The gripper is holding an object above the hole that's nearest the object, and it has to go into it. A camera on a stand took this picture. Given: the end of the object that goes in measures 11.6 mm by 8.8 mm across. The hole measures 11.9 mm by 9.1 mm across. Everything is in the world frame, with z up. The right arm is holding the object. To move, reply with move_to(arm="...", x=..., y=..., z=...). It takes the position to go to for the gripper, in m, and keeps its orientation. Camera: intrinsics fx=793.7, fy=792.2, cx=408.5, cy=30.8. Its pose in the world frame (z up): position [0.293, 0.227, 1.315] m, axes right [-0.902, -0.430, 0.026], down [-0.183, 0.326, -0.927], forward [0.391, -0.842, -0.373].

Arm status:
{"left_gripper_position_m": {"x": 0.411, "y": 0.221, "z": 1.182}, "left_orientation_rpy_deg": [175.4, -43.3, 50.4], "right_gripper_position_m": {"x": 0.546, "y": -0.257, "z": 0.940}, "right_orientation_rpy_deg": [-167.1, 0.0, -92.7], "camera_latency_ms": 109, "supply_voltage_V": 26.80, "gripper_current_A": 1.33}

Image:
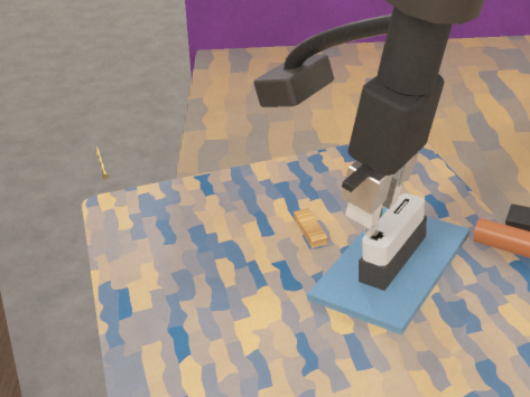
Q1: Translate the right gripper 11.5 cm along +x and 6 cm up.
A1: move_to(arm="right", x=0.661, y=-0.257, z=1.000)
